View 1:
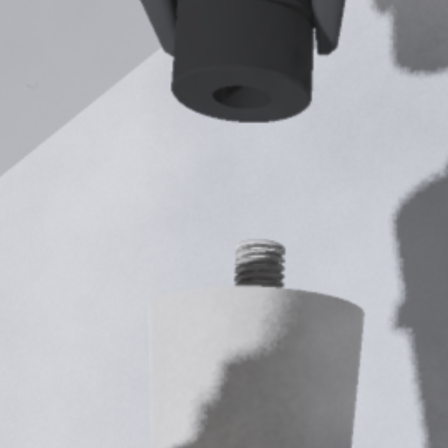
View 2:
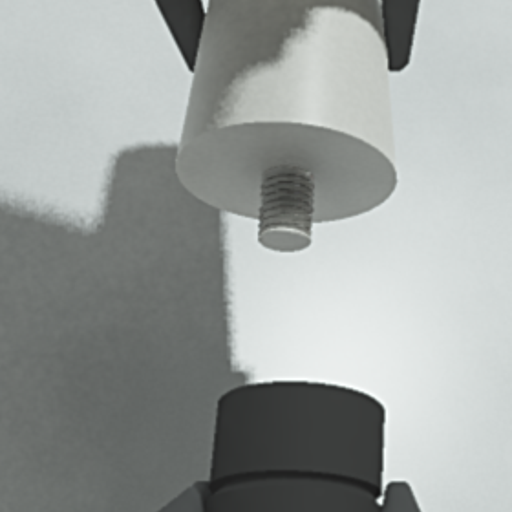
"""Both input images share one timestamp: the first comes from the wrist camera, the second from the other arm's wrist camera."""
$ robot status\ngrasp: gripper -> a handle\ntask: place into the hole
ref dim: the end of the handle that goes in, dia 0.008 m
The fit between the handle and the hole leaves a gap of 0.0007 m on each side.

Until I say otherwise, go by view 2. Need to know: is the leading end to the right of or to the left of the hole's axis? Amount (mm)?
4 mm left

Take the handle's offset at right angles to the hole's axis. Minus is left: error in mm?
-4 mm

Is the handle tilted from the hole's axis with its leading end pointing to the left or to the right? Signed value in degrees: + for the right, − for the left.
1

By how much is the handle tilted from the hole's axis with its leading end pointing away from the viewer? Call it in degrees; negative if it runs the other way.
2

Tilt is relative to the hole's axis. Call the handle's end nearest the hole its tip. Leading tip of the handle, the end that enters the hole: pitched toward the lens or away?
Away
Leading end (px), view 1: [260, 246]
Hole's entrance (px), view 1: [241, 97]
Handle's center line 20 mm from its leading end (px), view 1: [255, 373]
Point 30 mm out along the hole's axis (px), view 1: [231, 277]
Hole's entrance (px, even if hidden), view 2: [302, 406]
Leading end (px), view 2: [284, 242]
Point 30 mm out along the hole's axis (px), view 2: [316, 212]
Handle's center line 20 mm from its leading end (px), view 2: [291, 123]
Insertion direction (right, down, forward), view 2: [0.00, 0.91, -0.42]
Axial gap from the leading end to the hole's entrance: 25 mm
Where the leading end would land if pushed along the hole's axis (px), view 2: [270, 406]
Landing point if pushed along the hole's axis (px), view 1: [268, 97]
